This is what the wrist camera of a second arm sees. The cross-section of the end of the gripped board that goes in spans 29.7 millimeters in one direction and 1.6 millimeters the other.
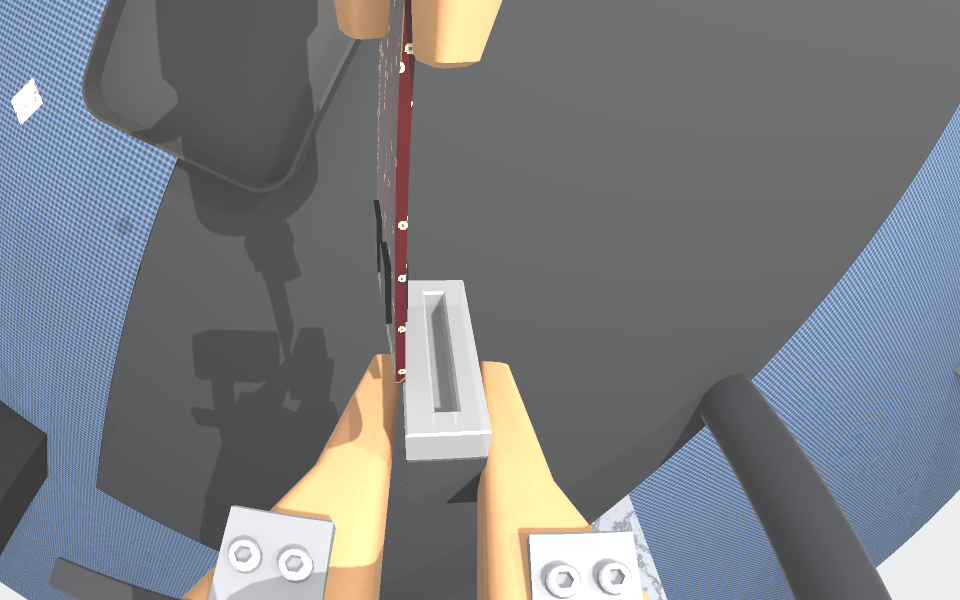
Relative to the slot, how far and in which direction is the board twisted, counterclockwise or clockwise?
It's twisted 7° counterclockwise.

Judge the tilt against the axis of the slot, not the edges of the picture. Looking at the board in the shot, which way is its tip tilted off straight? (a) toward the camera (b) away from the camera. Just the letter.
b

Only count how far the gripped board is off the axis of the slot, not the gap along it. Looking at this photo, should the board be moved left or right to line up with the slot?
It should be moved right.

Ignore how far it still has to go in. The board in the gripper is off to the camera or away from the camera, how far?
Away from the camera, 4.1 mm.
